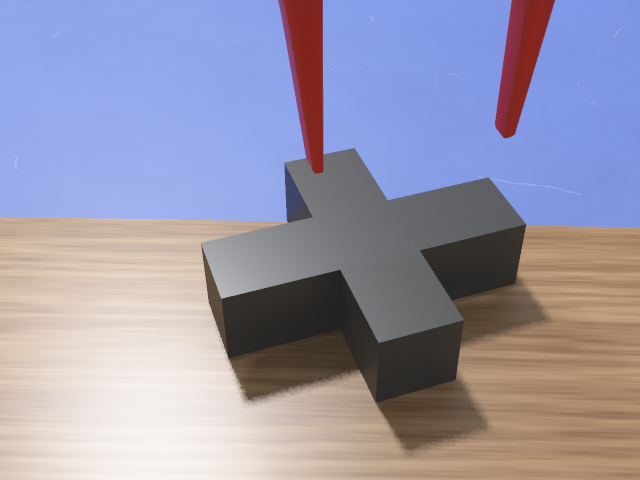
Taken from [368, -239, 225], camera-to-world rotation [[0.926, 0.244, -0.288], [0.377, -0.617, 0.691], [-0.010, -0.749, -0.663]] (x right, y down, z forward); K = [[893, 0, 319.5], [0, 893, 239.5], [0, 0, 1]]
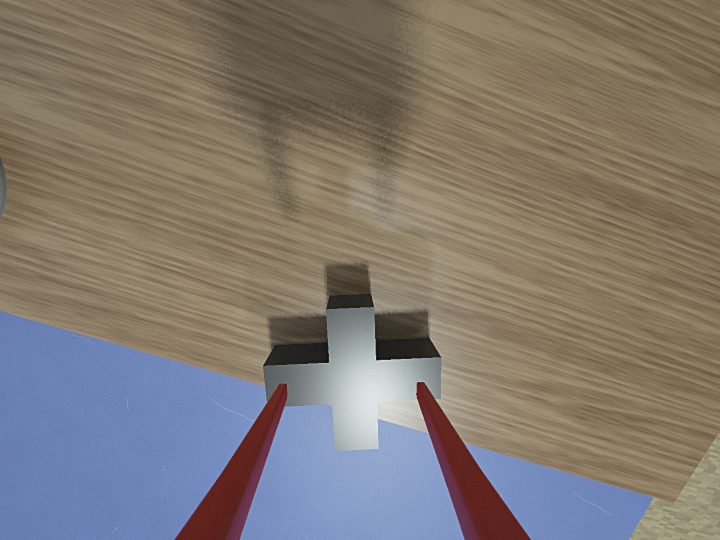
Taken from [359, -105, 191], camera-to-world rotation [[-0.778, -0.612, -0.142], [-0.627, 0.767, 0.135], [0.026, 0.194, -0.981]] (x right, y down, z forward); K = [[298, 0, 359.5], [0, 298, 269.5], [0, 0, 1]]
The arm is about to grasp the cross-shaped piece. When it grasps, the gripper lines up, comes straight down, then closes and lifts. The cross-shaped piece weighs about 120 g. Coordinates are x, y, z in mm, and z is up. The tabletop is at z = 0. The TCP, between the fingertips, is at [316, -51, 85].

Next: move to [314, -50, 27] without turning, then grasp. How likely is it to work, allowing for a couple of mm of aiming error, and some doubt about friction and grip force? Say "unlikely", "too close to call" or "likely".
too close to call

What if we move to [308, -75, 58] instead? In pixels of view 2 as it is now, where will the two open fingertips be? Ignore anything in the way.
[344, 328] and [450, 327]

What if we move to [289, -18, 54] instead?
[304, 428] and [401, 426]

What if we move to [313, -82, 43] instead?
[345, 302] and [443, 302]

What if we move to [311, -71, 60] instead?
[333, 335] and [441, 334]

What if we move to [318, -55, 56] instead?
[302, 345] and [407, 344]

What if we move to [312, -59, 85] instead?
[308, 381] and [437, 379]
